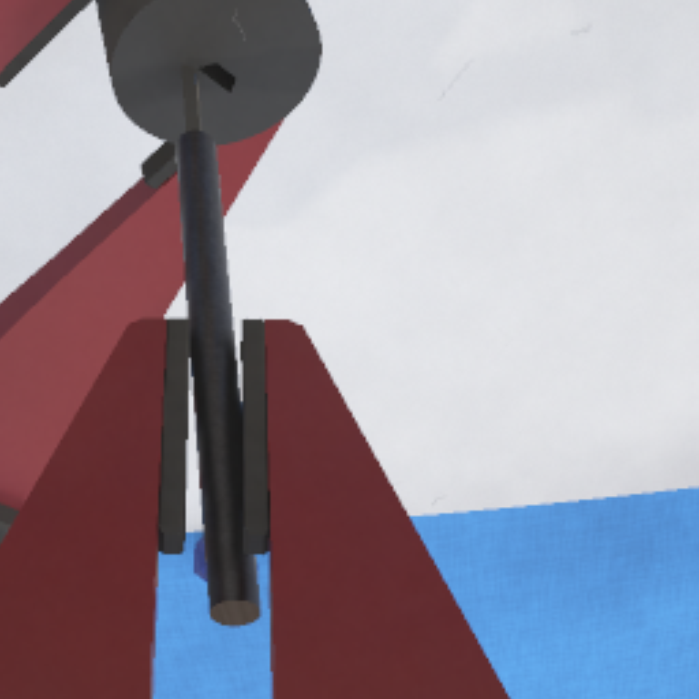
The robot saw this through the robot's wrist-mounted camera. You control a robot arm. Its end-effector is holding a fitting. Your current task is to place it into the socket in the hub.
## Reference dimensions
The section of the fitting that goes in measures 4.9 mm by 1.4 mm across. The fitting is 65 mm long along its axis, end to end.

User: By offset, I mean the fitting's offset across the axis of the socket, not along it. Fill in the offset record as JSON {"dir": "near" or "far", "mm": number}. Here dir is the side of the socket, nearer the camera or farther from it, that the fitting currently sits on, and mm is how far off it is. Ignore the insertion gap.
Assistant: {"dir": "near", "mm": 1.4}
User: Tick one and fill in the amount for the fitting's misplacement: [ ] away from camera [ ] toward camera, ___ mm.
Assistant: Toward camera, 1.4 mm
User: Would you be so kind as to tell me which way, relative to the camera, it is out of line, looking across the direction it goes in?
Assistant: Toward the camera
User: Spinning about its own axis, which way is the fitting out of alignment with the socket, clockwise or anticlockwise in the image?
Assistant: It's out clockwise.
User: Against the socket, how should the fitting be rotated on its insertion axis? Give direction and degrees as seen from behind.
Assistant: Anticlockwise 33°
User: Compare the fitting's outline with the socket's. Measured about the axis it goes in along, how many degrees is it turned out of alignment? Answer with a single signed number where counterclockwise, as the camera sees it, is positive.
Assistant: -33 degrees
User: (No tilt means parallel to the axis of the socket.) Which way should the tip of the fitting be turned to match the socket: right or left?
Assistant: Left
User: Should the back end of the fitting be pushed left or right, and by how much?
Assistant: Right, 8°
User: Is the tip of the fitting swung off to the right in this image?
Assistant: Yes.
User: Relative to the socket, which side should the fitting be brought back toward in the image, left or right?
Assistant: Right
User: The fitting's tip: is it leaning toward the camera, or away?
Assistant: toward
